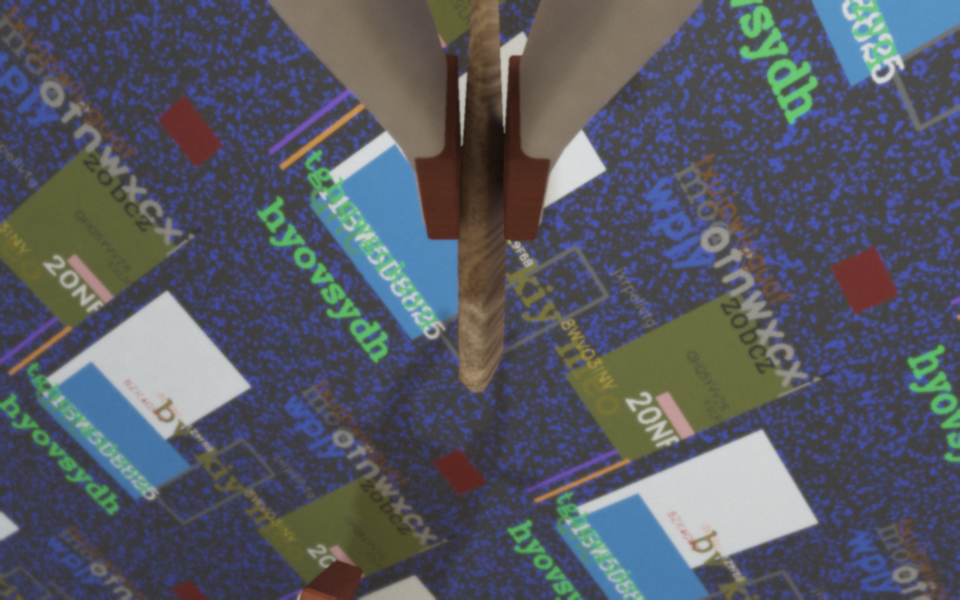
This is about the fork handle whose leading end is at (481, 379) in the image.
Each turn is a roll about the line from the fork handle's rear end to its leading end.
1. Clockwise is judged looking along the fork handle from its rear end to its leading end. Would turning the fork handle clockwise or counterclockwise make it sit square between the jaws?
counterclockwise
